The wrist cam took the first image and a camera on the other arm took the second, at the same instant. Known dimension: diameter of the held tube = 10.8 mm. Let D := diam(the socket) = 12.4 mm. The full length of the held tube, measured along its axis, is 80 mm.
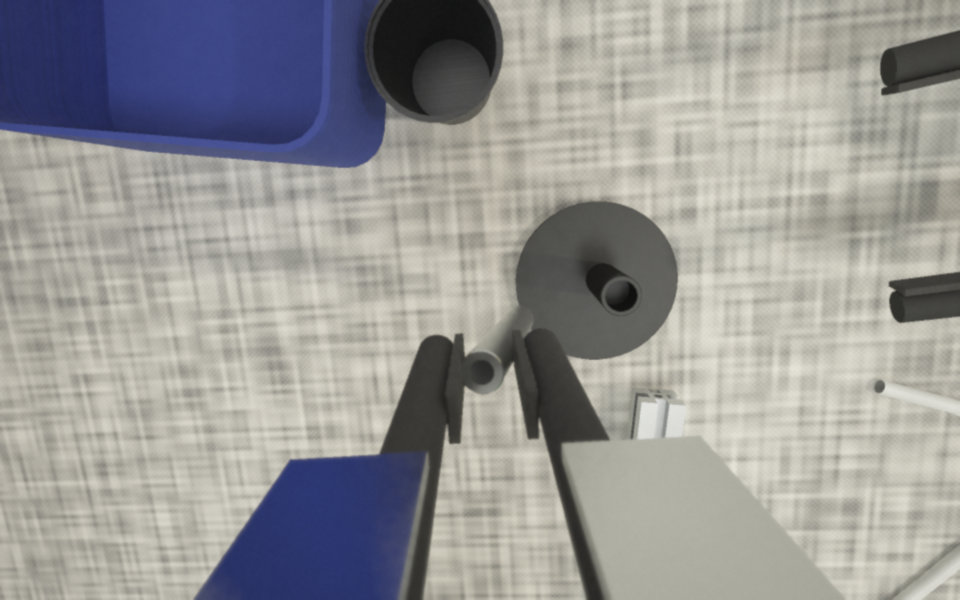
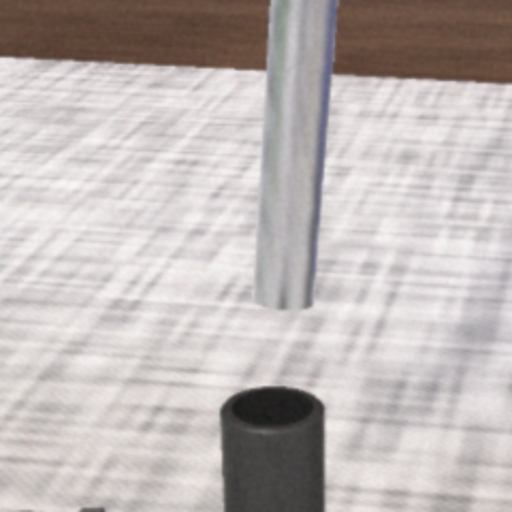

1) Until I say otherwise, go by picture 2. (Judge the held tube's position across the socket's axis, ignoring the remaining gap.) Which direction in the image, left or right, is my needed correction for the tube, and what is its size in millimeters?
Left, 2 mm
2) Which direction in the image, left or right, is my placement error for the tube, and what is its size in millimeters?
Right, 2 mm
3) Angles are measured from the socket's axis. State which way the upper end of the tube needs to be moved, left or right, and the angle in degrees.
Left, 5 degrees
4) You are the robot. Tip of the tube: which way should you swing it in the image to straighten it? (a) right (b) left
a
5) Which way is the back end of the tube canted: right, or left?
It's canted right.
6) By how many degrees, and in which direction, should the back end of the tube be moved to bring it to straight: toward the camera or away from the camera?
5°, toward the camera
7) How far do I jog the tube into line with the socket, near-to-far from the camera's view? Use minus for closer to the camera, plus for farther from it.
-40 mm
